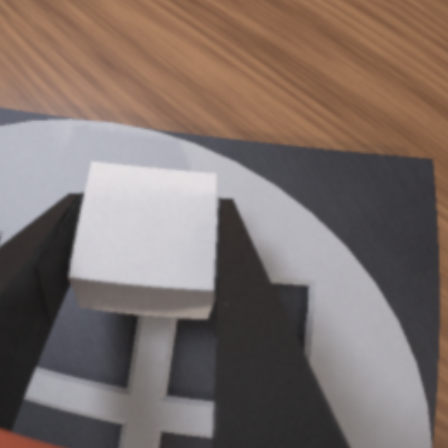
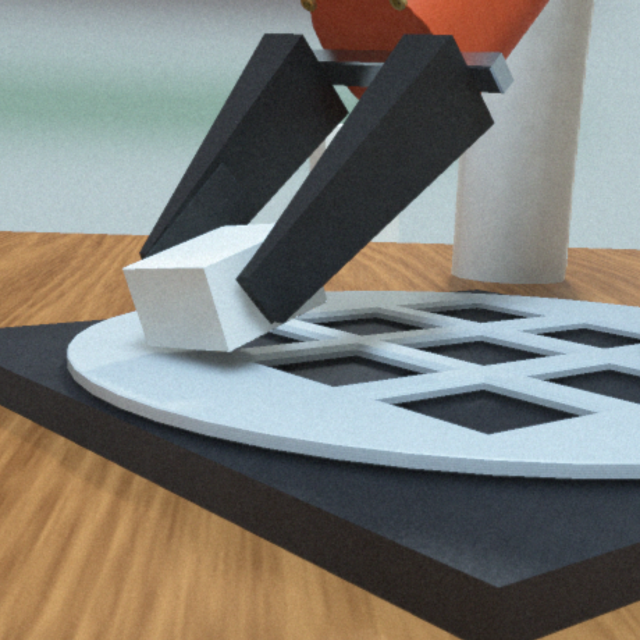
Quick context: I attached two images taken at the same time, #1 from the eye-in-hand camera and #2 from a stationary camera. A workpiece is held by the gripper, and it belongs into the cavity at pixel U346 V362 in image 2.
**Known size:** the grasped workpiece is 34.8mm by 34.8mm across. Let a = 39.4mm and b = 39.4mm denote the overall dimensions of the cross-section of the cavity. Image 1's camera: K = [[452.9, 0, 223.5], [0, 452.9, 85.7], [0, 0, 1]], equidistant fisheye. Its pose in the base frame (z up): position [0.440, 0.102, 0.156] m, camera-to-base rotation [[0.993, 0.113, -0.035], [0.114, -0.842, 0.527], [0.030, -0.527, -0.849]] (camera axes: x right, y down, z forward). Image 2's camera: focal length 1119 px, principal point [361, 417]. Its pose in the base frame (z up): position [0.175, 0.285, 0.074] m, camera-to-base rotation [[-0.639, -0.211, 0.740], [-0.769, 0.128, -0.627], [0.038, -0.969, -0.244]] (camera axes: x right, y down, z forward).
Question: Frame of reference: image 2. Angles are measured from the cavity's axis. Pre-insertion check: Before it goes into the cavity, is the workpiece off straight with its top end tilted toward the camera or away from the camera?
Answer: Its top end is tilted 6° toward the camera.
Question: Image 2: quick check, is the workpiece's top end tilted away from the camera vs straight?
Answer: no
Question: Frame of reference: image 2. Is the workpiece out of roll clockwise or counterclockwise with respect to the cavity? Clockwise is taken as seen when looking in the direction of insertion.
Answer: counterclockwise
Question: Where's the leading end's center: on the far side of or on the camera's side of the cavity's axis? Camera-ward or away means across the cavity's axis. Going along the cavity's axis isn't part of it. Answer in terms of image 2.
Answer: far side
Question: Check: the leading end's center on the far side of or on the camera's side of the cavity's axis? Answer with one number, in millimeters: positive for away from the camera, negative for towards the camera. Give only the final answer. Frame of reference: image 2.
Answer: 5
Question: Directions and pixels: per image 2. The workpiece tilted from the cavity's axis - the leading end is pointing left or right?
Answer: right
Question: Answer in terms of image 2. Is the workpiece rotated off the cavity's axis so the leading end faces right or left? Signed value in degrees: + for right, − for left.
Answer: 17
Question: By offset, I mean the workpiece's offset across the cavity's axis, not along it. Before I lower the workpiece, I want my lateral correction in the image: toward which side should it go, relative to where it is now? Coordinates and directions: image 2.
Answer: The right.
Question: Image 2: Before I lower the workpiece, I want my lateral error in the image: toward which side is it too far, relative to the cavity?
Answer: The left.
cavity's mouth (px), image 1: [73, 315]
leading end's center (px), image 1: [147, 259]
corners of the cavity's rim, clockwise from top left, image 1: [29, 242], [146, 265], [126, 389], [4, 358]
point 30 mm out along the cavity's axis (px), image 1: [39, 307]
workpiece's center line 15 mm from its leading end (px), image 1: [148, 235]
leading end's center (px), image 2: [237, 324]
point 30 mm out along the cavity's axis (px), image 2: [350, 248]
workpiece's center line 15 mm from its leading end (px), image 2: [221, 270]
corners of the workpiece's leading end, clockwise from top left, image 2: [148, 346], [244, 300], [327, 301], [229, 352]
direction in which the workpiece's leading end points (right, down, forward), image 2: [0.24, 0.90, 0.35]
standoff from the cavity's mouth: 9 mm
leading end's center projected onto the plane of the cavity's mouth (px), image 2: [237, 356]
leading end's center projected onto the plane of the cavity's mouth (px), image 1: [151, 264]
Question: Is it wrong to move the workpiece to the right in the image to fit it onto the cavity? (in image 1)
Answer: Yes
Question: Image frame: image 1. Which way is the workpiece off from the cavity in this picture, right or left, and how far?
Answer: Right, 23 mm
